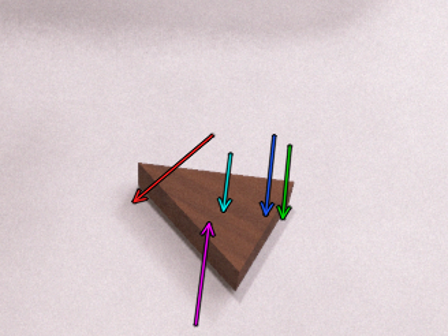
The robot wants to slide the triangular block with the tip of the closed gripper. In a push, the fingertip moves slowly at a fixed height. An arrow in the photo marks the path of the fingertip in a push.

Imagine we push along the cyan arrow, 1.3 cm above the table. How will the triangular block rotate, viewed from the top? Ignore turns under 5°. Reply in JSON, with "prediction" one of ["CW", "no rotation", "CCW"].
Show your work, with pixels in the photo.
The push goes from (230, 154) to (223, 210).
In the photo, it goes mostly down.
The center of mass is at (221, 215).
The push's line passes through the center of mass.
Pushing down, through the center of mass, slides it with almost no turn.
Answer: {"prediction": "no rotation"}
